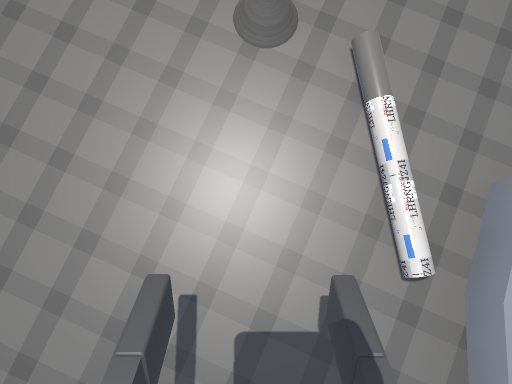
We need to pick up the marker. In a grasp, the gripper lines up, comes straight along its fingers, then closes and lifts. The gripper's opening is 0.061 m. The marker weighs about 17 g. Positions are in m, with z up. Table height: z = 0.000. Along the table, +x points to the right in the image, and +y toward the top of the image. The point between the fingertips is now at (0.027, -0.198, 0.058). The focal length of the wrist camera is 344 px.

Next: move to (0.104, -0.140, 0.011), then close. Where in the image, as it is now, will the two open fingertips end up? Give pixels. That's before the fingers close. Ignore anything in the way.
(335, 174) and (445, 175)

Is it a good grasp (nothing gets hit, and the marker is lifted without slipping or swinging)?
Yes

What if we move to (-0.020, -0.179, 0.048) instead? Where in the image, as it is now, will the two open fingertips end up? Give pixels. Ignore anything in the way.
(68, 246) and (211, 247)

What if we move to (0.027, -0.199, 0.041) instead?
(181, 292) and (320, 293)
